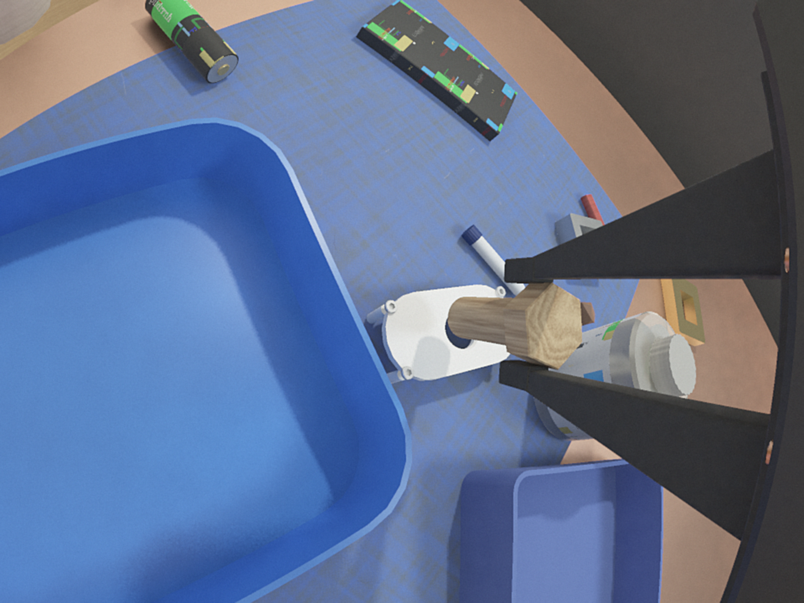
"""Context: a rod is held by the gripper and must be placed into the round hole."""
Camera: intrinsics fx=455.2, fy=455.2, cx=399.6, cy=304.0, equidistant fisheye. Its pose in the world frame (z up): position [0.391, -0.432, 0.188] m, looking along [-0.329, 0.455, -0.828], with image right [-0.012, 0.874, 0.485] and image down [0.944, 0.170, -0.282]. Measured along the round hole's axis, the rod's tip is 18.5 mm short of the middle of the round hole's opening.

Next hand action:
Swing the rod's tail end 16 degrees up in the image and 11 degrees farther from the camera, pivoting on its tip. Shift the rod 5 mm down in the image and 11 mm farther from the camera. Then slide it straight in.

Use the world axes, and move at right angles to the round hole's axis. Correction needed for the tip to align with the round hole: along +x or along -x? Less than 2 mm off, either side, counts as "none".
none

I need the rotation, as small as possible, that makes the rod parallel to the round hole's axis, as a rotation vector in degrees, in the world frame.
[-3, -19, 0]

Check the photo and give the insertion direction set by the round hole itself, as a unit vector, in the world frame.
[0.00, 0.00, -1.00]

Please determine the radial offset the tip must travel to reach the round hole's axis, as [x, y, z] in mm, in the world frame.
[-0.5, 11.7, 0.0]
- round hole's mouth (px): [461, 329]
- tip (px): [465, 317]
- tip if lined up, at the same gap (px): [486, 320]
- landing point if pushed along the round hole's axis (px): [441, 327]
